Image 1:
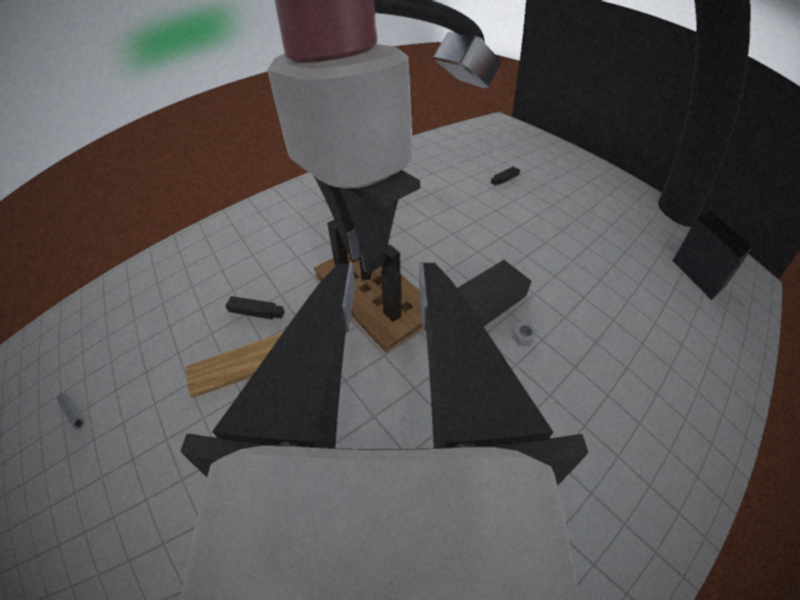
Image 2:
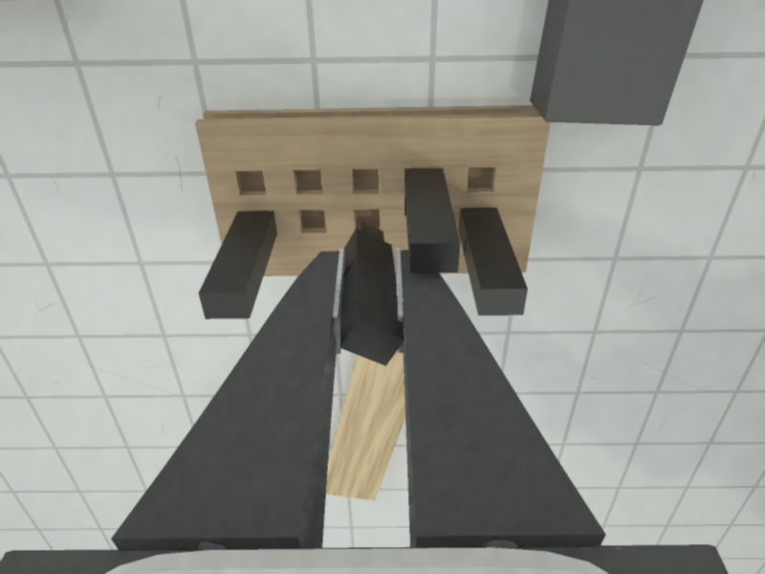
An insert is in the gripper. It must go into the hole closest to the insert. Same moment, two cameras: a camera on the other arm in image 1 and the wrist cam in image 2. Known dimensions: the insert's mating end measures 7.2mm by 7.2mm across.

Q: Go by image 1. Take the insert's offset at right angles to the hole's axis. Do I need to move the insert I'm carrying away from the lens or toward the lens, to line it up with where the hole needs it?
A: I need to move it toward the lens.

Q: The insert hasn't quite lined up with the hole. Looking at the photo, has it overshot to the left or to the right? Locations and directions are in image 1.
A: It has overshot to the right.

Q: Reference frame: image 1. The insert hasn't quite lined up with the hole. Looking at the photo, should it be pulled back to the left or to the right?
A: It should be pulled back to the left.

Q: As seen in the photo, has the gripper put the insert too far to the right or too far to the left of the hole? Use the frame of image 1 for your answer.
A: It has put it too far to the right.

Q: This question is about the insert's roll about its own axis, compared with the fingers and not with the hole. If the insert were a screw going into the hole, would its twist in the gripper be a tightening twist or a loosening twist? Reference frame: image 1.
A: It would be a tightening twist of 30.0 degrees.

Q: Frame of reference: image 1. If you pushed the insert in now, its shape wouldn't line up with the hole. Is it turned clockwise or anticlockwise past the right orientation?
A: It's turned clockwise past it.

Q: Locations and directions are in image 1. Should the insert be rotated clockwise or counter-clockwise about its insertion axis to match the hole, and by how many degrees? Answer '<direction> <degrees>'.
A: counter-clockwise 30.1
